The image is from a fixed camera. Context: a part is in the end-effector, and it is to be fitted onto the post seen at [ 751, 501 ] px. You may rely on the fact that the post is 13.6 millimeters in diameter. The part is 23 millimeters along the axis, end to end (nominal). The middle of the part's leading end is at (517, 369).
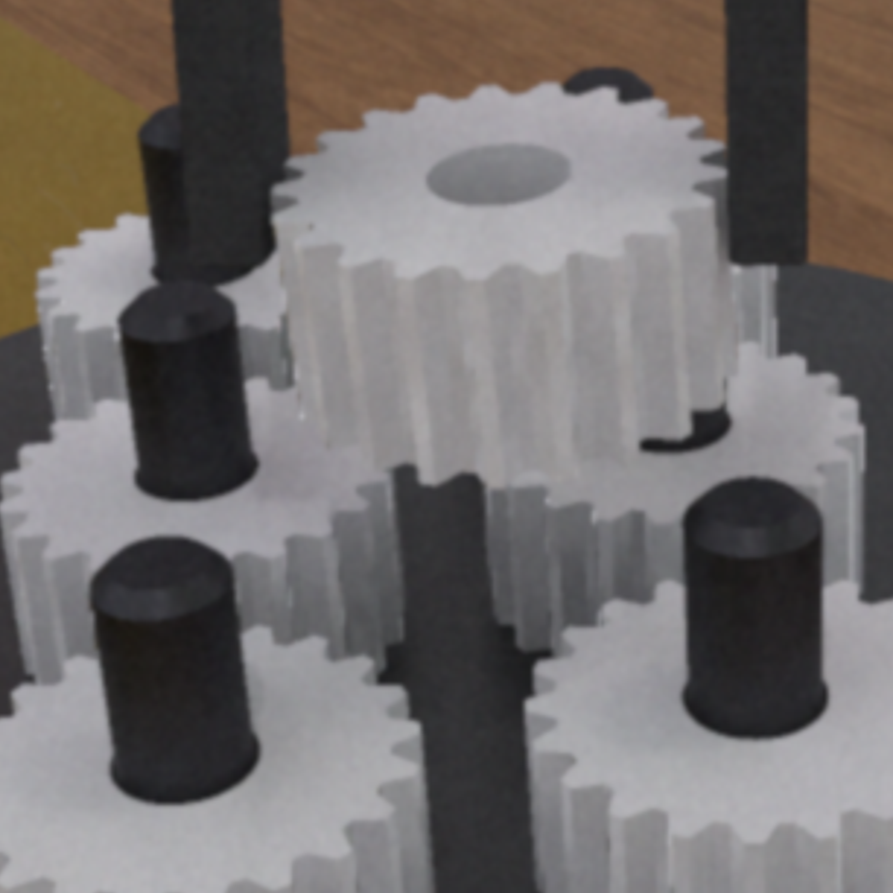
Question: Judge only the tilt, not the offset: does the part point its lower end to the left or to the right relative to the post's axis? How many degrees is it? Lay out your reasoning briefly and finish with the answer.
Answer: Lower end at (517, 369)
20 mm back along its center line: (501, 197)
If it were straight, that would be at (506, 195)
The difference has a component of 5.5 px to the left
At about 9.9 px/mm, that's 5.5 / 9.9 = 0.6 mm
Its back end leans asin(0.6 / 20) = 2° that way, so its lower end points to the right
=> Right, 2°
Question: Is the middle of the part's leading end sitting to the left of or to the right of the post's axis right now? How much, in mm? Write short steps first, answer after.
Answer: Lower end at (517, 369), post at (751, 501)
Gap along the axis ≈ 2.6 mm
Pushed straight on, it lands at (519, 391)
Its miss has a component of 227.6 px to the left
Scale that way ≈ 9.95 px/mm
Offset = 227.6 / 9.95 = 22.9 mm
=> Left, 22.9 mm
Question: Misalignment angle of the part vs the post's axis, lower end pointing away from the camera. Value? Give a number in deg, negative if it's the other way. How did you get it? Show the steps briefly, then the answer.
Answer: If it were straight, the part would be seen about 62° from end-on
It's seen about 61° from end-on
Its back end leans 62 - 61 = 1° nearer to the camera, so its lower end points further from the camera
=> +1
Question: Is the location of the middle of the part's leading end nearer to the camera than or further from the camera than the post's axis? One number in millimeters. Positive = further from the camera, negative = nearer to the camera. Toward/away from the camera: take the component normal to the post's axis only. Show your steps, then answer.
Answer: Lower end at (517, 369), post at (751, 501)
Gap along the axis ≈ 2.6 mm
Pushed straight on, it lands at (519, 391)
Its miss has a component of 119.2 px further from the camera
Scale that way ≈ 4.95 px/mm
Offset = 119.2 / 4.95 = 24.1 mm
=> +24.1
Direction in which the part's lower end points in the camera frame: [0.07, 0.89, 0.45]
